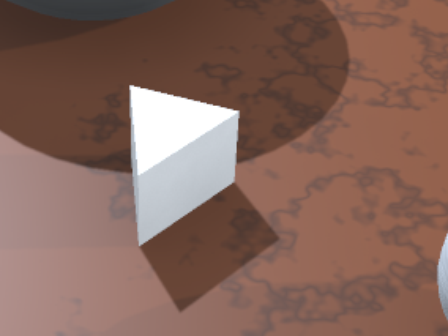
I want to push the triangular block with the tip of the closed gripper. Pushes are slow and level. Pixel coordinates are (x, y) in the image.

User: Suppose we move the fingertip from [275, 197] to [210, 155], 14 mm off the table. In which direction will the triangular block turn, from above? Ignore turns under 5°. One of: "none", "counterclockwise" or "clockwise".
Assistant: counterclockwise
